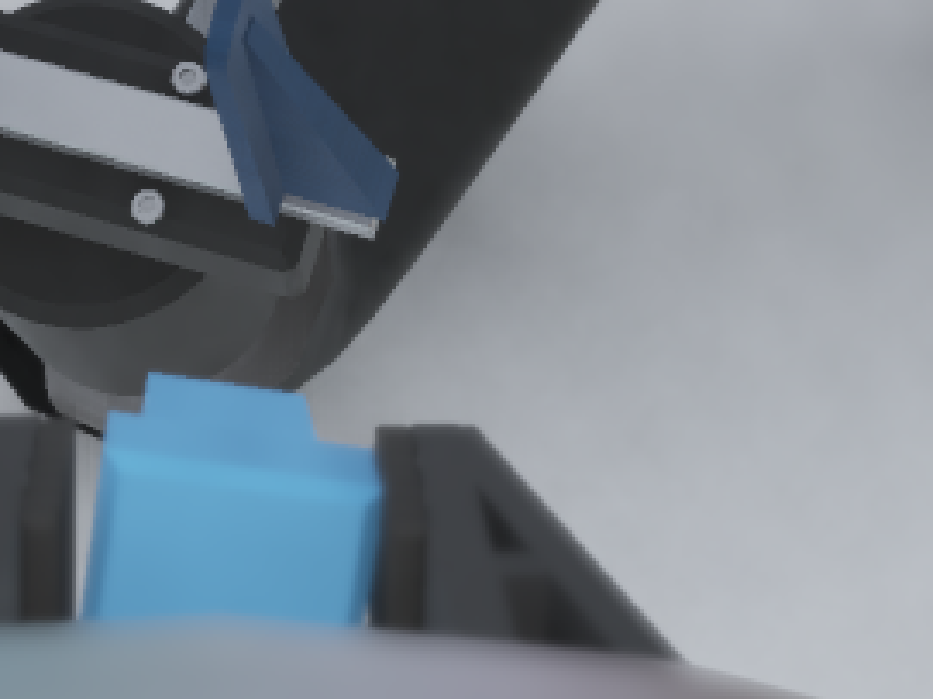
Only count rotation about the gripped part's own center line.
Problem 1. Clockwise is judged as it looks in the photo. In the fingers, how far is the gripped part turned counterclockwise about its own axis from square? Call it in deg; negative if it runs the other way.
-7

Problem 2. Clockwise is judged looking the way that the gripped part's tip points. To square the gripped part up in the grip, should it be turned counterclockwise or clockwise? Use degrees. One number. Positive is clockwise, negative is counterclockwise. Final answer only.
-7

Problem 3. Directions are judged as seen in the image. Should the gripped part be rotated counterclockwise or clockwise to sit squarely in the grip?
counterclockwise
